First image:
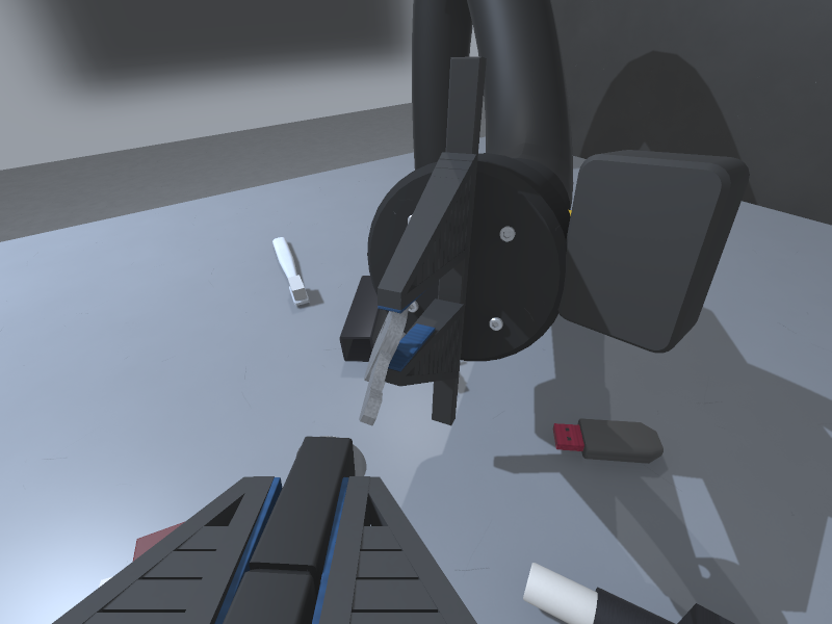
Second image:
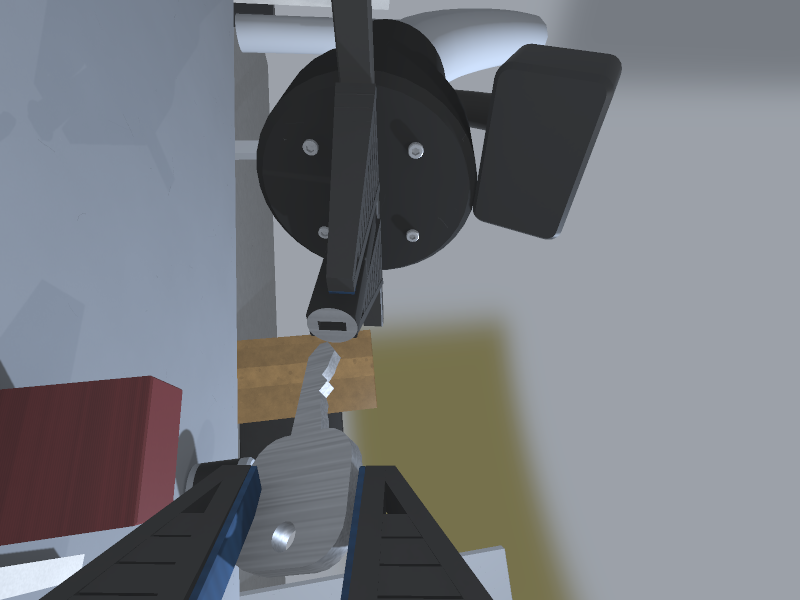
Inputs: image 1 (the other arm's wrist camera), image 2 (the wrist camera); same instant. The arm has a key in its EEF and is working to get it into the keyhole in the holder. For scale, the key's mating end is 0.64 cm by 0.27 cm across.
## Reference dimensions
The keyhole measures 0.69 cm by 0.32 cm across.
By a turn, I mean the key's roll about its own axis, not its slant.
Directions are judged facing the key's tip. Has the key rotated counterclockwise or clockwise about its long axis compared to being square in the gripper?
clockwise
